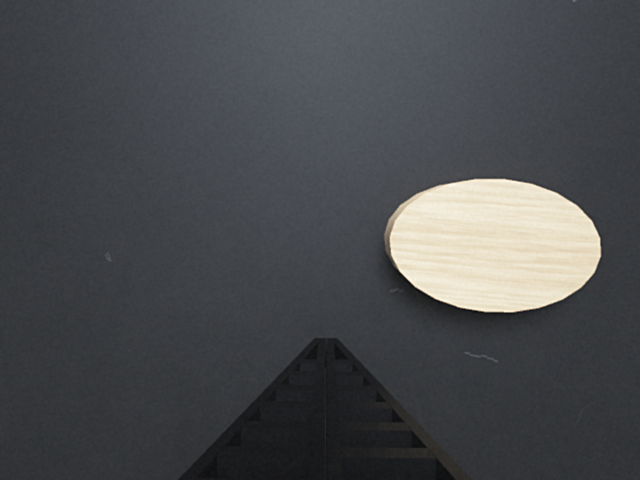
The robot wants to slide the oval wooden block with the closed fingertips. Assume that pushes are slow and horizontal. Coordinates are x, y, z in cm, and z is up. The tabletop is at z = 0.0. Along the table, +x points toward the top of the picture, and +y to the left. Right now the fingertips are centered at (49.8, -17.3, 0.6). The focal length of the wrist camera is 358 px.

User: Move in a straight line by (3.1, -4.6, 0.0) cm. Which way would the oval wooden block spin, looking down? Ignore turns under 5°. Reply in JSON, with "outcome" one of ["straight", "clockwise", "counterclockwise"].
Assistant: {"outcome": "straight"}
